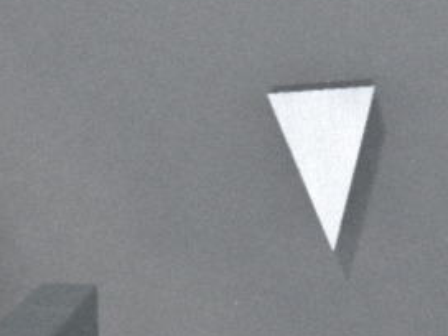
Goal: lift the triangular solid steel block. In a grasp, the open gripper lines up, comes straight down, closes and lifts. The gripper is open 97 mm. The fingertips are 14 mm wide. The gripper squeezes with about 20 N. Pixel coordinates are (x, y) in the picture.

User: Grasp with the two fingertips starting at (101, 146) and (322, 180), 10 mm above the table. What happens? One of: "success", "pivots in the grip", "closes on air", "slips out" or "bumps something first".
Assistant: bumps something first
